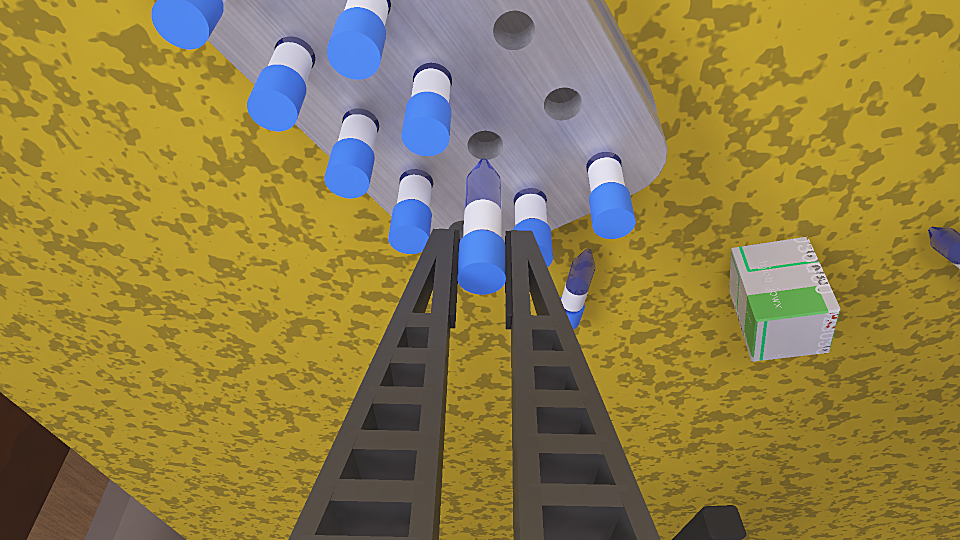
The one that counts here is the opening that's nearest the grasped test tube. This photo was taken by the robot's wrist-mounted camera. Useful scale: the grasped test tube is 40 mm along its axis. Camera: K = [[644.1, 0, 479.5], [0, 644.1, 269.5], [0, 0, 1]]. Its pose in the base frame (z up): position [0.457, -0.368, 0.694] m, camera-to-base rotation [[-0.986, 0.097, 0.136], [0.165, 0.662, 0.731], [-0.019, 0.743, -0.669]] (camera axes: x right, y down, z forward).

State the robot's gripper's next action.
It's lined up and straight, so guide it straight in.
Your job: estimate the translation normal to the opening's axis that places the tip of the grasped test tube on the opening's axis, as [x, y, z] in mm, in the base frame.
[-0.3, -0.2, 0.0]
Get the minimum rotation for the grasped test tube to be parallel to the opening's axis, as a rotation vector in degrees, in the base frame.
[0, 0, 0]
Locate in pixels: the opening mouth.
(485, 145)
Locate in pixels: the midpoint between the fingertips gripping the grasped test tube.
(482, 237)
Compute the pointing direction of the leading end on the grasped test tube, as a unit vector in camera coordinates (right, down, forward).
[0.02, -0.74, 0.67]
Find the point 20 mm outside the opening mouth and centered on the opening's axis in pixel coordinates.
(484, 196)
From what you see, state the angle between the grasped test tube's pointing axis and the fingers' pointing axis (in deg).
0
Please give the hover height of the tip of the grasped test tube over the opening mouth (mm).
6
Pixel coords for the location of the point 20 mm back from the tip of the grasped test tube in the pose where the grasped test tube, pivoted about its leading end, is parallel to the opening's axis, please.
(482, 215)
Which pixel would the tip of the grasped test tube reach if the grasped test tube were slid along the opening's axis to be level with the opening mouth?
(484, 146)
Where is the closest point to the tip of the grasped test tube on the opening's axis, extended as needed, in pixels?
(485, 160)
